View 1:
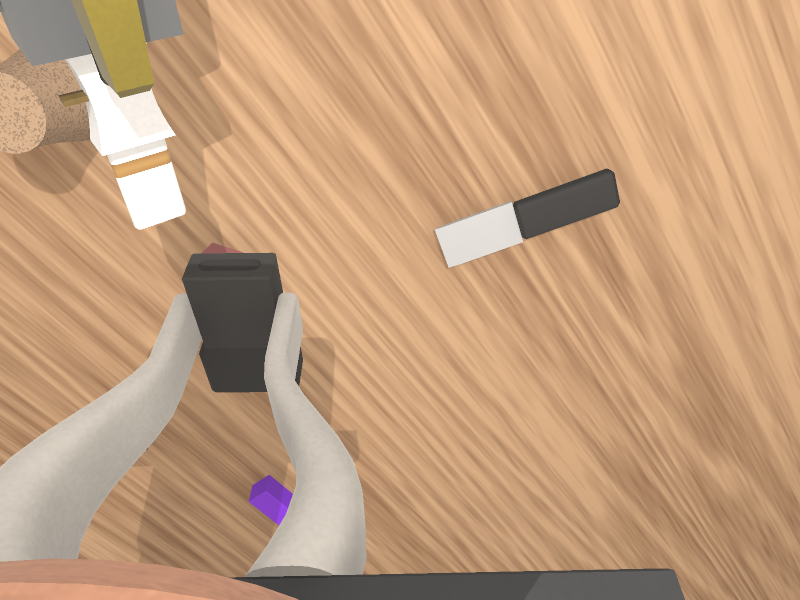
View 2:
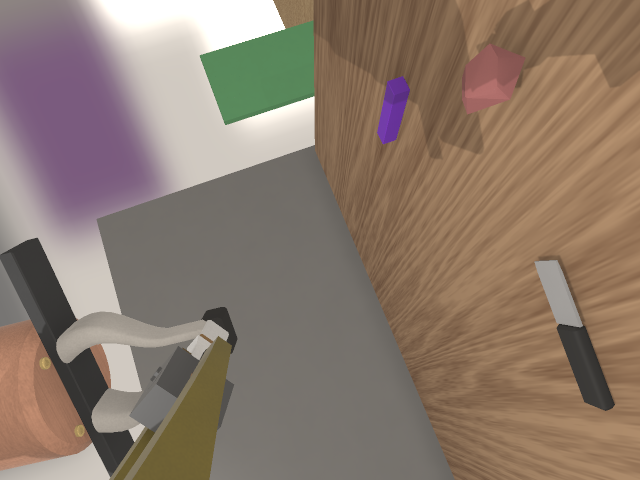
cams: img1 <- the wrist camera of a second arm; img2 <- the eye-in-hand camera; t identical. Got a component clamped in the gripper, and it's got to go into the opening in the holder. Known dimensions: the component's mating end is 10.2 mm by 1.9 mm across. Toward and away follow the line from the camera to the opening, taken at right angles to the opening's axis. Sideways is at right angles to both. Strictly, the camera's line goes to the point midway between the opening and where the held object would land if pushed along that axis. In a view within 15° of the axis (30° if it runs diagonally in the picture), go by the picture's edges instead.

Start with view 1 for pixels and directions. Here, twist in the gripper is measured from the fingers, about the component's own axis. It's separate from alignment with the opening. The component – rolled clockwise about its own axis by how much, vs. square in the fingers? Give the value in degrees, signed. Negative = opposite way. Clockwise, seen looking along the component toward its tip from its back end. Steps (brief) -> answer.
Across its tip, its midline runs from [137, 228] to [184, 211]
Square in the fingers, that would run from [137, 228] to [184, 211]
So it's rolled about 0°
So: 0
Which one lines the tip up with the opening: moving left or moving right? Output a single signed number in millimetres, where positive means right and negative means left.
9.4
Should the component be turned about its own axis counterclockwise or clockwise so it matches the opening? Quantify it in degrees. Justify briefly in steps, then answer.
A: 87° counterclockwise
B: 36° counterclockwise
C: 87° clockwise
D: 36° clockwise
Across its tip, its midline runs from [137, 228] to [184, 211]
Matched to the opening, that would run from [137, 220] to [185, 219]
So it's rolled about 36° counterclockwise
So: D
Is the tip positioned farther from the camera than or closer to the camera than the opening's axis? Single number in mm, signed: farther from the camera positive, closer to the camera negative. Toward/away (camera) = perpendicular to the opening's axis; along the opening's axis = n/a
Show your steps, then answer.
View 1: tip at [161, 219], opening at [229, 264]
View 2: tip at [218, 327], opening at [204, 362]
Let g be the gap along the axis, d the offset away from view 1's camera, and s the offset to the right in view 1
s ≈ -9.4 mm
In view 1 it looks 11.4 mm out along the axis: 0.8 g + 0.6 d + 0.03 s = 11.4
In view 2 it looks -14.0 mm out along the axis: 0.58 g - 0.72 d + 0.37 s = -14.0
Solving: g = 2.3 mm, d = 16.4 mm
So: 16.4
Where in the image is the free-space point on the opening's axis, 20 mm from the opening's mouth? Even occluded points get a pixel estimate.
[204, 168]
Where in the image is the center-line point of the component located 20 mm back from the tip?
[128, 123]
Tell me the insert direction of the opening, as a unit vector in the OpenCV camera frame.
[0.00, 0.73, 0.68]
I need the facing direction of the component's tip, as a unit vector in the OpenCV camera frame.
[0.00, 0.73, 0.68]
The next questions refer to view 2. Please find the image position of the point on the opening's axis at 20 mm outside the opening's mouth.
[191, 393]
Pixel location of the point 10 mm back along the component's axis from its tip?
[212, 340]
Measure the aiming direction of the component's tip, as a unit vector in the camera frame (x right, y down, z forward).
[0.02, -0.33, 0.94]
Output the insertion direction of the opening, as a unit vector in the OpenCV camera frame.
[0.02, -0.33, 0.94]
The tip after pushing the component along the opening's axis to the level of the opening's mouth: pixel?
[219, 324]
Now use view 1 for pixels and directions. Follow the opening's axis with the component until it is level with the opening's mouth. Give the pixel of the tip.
[164, 229]
